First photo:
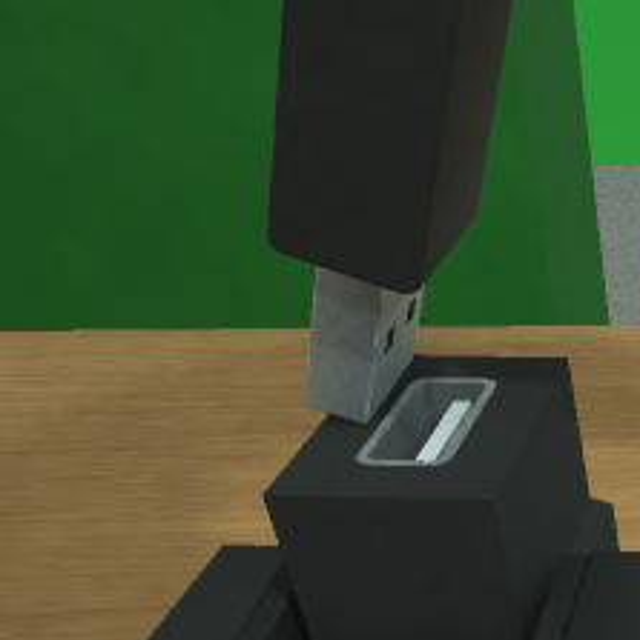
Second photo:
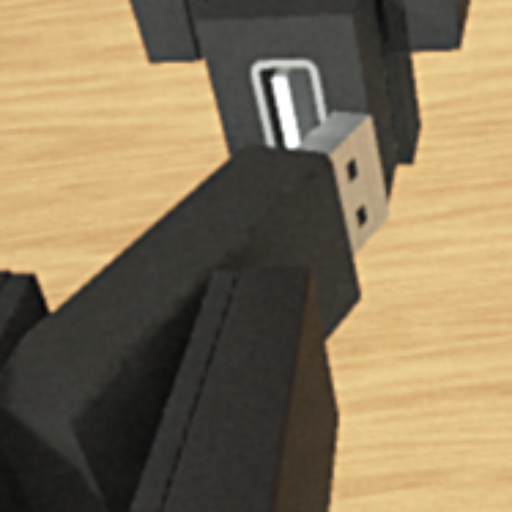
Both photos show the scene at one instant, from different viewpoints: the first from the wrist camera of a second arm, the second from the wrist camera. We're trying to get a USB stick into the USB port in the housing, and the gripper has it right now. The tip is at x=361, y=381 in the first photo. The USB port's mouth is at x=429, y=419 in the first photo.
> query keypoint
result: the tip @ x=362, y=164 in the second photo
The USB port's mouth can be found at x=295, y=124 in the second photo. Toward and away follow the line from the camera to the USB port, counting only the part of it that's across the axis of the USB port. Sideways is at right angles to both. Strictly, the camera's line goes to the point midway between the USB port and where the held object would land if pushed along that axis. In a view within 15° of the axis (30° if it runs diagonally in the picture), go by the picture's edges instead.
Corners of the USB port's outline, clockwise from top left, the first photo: x=421, y=382, x=488, y=383, x=439, y=461, x=364, y=460
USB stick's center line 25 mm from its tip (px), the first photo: x=402, y=45
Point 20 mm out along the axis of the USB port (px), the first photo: x=362, y=134
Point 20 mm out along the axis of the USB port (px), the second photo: x=257, y=225
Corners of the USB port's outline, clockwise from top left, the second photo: x=257, y=68, x=309, y=65, x=331, y=178, x=282, y=180
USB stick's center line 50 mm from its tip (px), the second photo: x=56, y=481
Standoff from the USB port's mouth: 1 mm
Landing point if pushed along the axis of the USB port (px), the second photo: x=363, y=160
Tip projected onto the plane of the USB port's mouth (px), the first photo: x=363, y=392
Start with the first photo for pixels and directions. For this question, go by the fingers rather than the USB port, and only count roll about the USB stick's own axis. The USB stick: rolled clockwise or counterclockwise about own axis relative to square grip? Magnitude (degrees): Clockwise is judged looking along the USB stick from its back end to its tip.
Counterclockwise, 4°
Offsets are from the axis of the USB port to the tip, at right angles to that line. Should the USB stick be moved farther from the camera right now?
No
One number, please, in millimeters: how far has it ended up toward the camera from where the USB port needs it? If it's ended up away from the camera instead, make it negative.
-7 mm
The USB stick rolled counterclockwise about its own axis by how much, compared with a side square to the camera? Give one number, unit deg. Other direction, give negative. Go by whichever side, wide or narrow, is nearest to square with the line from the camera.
-14
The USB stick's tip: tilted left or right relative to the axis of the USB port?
Left
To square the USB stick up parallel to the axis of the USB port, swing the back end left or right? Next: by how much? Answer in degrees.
Left, 18°
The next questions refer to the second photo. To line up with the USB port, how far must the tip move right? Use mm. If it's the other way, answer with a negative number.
-8
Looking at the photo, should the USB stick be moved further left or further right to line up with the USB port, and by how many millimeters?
Further left, 8 mm
